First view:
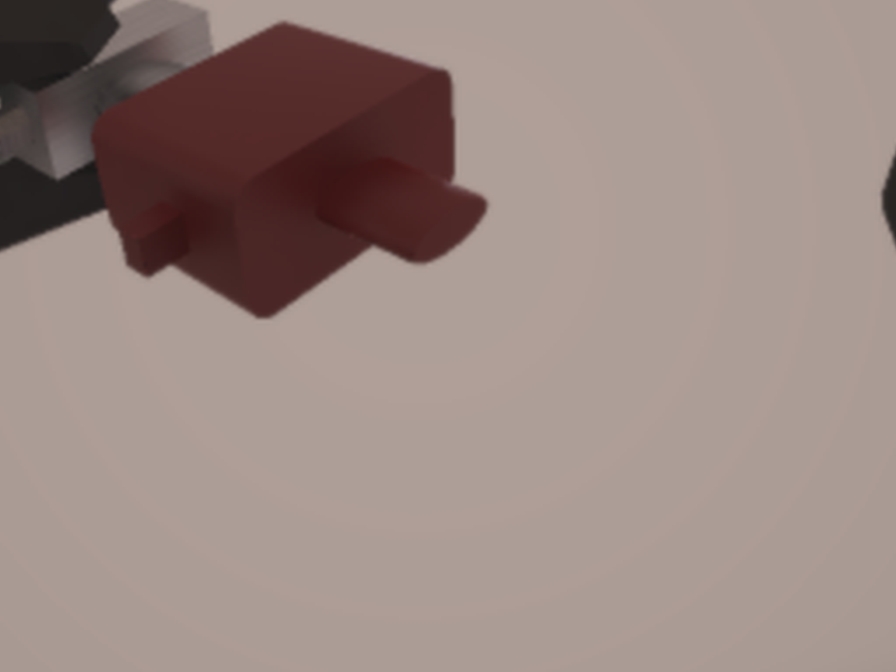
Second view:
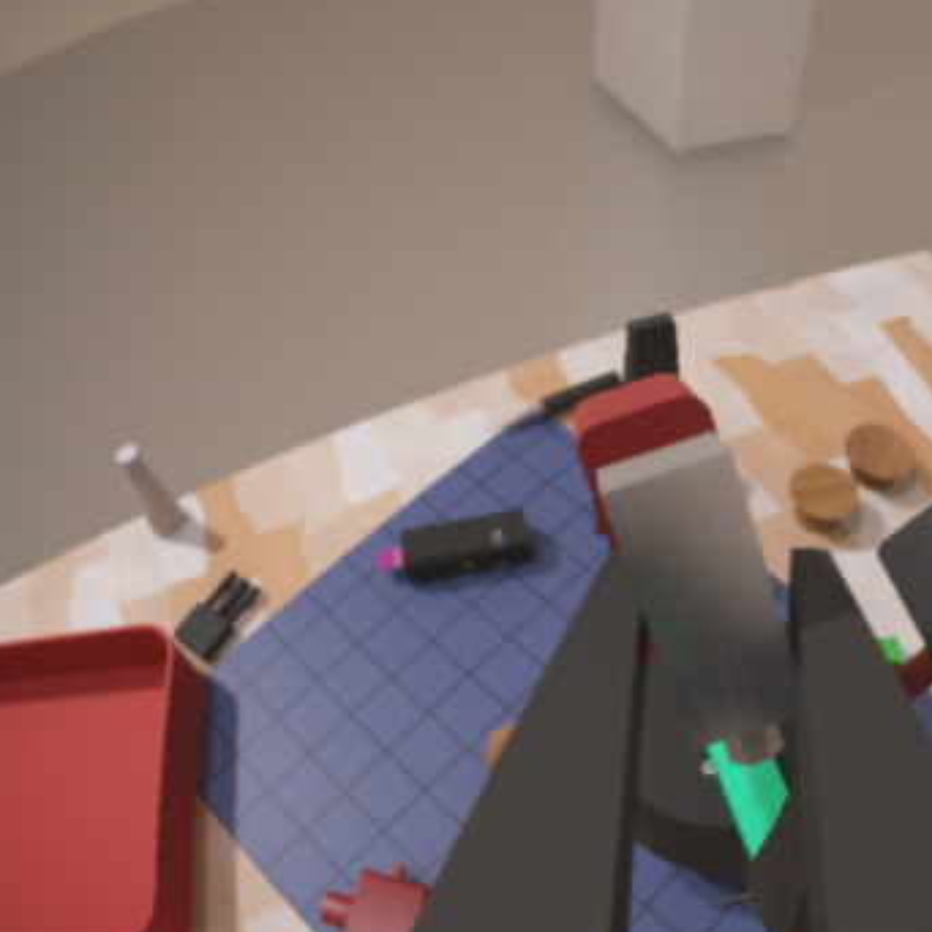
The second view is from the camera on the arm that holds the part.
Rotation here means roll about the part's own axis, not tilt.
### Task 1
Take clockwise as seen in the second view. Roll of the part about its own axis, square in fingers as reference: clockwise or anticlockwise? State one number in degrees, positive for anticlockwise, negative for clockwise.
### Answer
17

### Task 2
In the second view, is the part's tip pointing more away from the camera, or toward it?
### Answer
away
